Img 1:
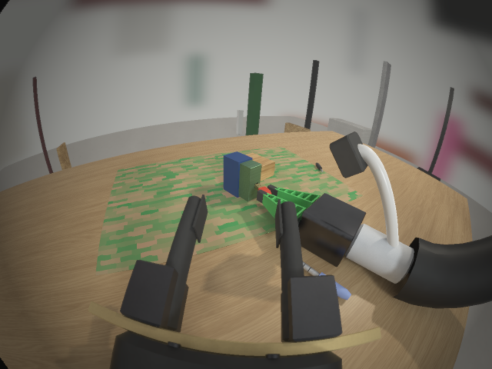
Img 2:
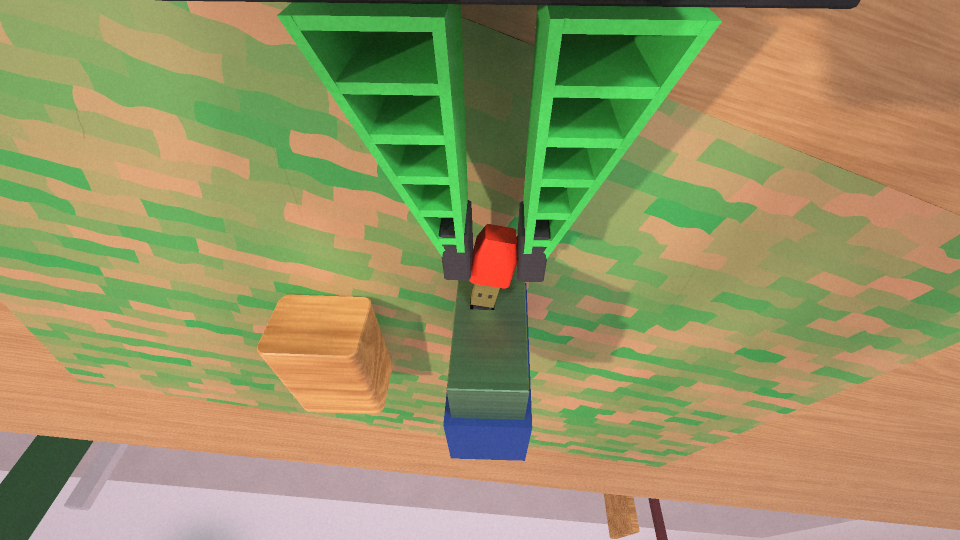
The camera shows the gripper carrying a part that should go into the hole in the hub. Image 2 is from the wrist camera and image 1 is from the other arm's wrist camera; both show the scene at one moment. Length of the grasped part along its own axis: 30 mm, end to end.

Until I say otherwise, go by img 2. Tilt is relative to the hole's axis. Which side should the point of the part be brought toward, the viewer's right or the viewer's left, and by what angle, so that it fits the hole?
The viewer's right, 12°
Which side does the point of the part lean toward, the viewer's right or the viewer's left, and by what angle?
The viewer's left, 12°
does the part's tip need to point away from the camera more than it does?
yes
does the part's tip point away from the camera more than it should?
no
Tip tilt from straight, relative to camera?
4° toward the camera.
